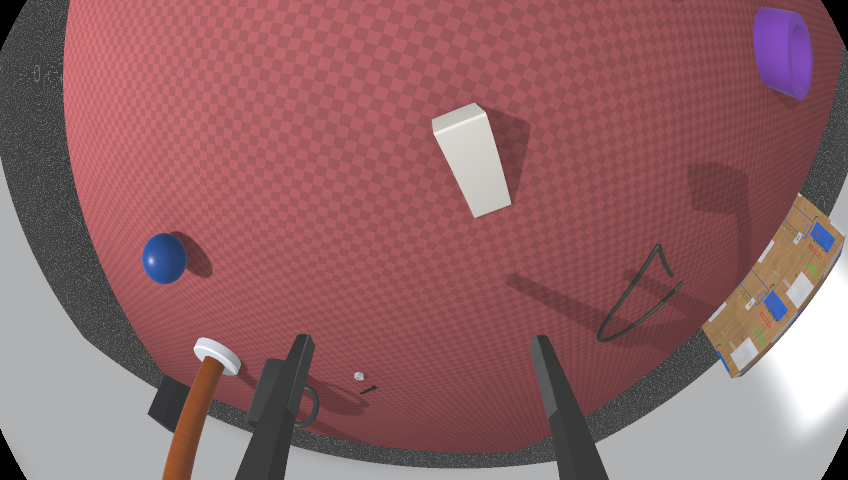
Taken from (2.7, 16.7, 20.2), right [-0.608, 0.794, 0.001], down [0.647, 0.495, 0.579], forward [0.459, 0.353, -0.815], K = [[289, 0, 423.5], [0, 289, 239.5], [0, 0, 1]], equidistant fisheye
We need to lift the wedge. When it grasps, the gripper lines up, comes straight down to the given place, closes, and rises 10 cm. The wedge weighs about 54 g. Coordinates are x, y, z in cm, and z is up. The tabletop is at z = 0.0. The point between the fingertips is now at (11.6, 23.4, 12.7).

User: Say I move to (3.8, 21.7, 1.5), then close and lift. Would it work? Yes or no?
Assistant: Yes

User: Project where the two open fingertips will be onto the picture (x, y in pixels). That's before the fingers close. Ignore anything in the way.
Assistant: (392, 120) and (548, 128)
